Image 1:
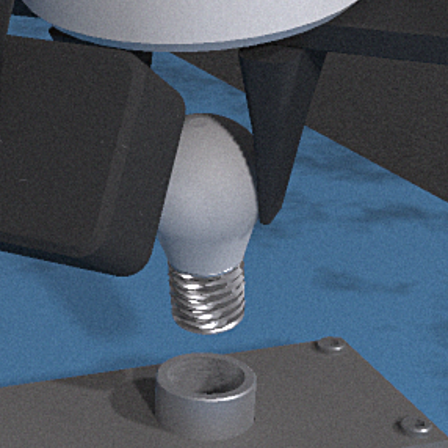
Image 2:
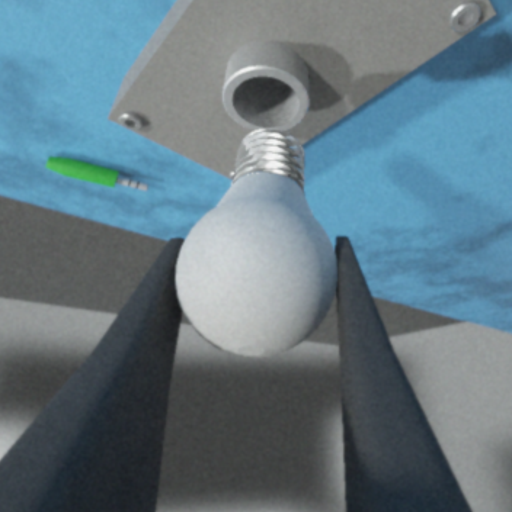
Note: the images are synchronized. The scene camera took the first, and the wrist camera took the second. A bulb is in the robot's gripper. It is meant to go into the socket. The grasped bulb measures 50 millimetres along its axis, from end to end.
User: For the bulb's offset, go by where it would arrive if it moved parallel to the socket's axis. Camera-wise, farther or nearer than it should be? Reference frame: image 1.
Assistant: Farther

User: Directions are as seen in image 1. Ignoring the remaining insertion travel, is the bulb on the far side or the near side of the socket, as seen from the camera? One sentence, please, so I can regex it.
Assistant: It is on the far side.

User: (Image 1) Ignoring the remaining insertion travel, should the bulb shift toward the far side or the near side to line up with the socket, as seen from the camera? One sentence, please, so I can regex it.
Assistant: It should shift toward the near side.

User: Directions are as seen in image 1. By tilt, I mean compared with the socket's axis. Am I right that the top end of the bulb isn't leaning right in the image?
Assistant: Yes

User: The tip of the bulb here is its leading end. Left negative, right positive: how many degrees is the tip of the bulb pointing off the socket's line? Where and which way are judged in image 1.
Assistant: 4°

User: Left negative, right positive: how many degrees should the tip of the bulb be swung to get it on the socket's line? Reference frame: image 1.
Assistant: -4°

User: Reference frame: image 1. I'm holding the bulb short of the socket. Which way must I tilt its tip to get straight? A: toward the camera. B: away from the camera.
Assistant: A

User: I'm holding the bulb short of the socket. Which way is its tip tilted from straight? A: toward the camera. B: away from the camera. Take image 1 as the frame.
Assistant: B

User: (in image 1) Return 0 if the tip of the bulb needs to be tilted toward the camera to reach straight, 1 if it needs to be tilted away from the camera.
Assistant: 0
